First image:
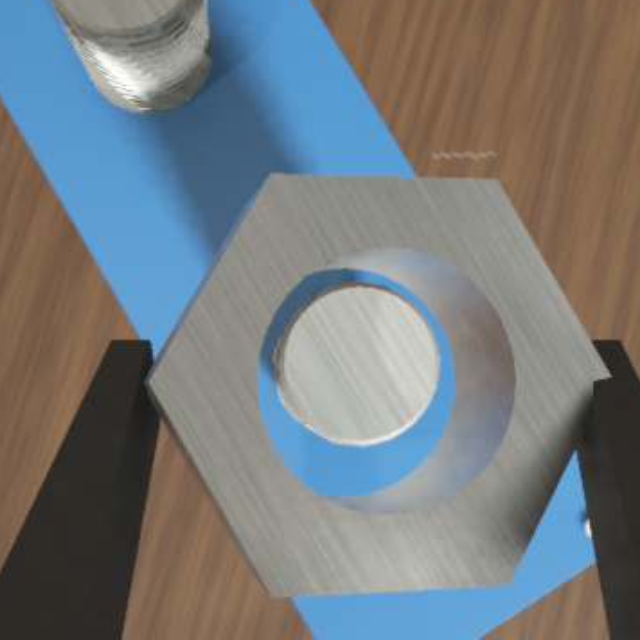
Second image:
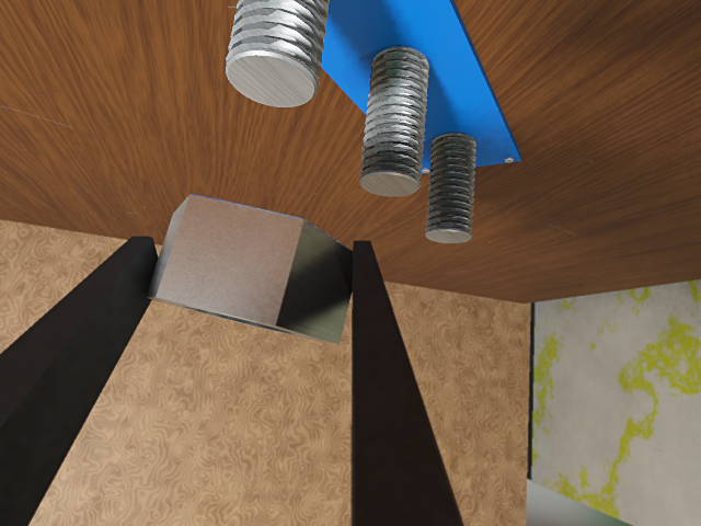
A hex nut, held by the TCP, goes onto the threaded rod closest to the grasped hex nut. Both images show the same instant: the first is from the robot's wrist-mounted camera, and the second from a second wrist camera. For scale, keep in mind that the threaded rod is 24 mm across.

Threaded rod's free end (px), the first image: (360, 362)
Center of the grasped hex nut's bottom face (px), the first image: (346, 380)
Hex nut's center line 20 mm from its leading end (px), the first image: (388, 379)
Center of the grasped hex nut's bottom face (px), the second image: (266, 233)
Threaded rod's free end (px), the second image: (271, 83)
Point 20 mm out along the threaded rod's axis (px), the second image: (259, 156)
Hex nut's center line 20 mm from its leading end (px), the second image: (241, 319)
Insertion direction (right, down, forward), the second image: [0.11, -0.97, 0.21]
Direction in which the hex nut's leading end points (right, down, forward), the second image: [0.23, -0.95, 0.21]
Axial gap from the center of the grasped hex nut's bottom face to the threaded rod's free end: 39.9 mm
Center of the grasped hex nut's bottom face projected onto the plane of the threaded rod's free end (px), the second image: (289, 78)
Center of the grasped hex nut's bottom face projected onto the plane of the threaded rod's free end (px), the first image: (325, 382)
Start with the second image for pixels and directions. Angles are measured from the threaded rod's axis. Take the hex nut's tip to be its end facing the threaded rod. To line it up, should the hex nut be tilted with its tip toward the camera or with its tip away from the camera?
Tilt it 2° with its tip away from the camera.
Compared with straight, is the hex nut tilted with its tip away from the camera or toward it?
It's tilted with its tip toward the camera.
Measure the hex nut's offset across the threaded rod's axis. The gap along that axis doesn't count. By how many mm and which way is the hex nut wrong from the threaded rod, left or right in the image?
4.2 mm right
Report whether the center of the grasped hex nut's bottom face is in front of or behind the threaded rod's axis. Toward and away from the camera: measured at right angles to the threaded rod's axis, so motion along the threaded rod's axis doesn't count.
In front
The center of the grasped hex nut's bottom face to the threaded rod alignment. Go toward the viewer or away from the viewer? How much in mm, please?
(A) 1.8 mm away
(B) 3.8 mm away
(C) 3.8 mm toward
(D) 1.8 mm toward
B
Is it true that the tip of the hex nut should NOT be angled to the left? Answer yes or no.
no
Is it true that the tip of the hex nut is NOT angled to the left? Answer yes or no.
yes
